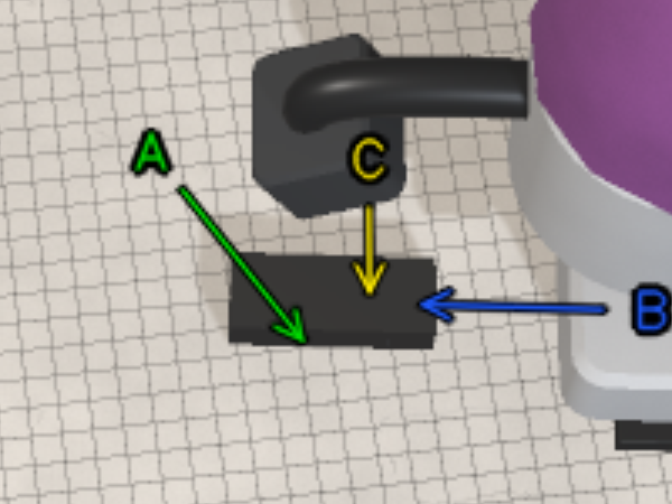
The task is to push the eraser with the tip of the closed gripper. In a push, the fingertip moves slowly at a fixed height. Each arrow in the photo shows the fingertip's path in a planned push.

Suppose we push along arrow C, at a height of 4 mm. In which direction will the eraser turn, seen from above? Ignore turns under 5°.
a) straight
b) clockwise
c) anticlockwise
b
